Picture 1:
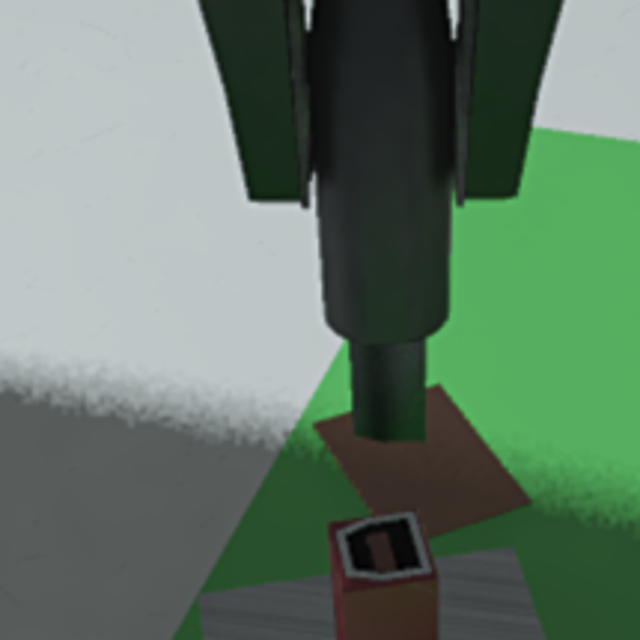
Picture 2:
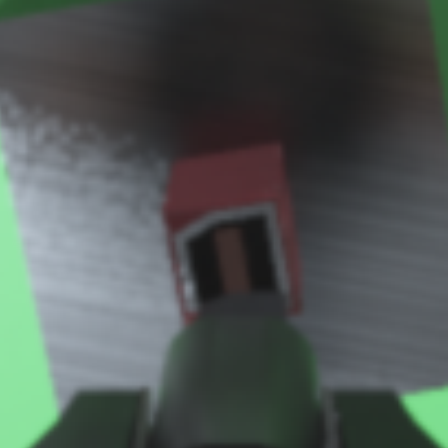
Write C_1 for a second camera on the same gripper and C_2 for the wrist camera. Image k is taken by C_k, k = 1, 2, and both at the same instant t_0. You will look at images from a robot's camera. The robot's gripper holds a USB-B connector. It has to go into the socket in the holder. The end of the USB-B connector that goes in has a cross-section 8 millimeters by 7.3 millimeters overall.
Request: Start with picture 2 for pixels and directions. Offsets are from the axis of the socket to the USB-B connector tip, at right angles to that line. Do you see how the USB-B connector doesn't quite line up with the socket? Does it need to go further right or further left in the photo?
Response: It needs to go further left.
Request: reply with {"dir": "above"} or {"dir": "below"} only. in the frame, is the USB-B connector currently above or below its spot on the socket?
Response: {"dir": "below"}
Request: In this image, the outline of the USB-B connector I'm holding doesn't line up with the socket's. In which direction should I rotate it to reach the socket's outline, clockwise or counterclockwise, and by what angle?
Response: Counterclockwise, 10°.
